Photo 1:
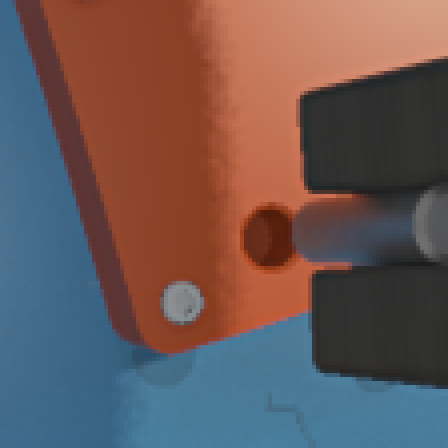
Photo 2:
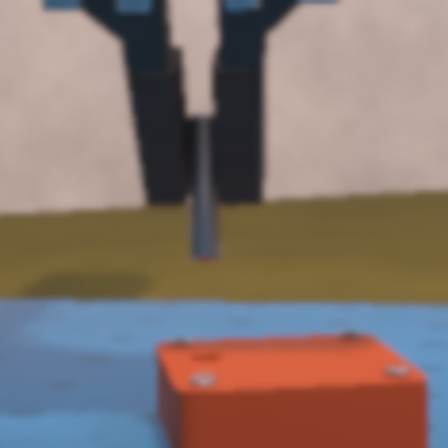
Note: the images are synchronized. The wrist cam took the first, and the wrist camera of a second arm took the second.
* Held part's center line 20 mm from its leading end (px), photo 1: [396, 227]
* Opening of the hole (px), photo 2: [205, 356]
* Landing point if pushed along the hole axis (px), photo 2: [209, 354]
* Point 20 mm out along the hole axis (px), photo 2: [202, 263]
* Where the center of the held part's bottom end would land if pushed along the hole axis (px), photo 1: [257, 233]
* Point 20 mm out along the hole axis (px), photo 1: [332, 238]
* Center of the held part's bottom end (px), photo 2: [206, 259]
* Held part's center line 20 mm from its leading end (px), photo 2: [204, 166]
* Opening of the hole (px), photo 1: [272, 238]
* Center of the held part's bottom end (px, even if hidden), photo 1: [318, 232]
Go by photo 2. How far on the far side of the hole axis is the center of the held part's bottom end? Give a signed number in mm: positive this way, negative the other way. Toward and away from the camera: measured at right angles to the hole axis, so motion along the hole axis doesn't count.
+2
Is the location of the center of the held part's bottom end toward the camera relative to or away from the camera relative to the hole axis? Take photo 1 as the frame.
Toward
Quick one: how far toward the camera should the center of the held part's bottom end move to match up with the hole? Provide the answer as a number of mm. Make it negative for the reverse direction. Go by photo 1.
-2
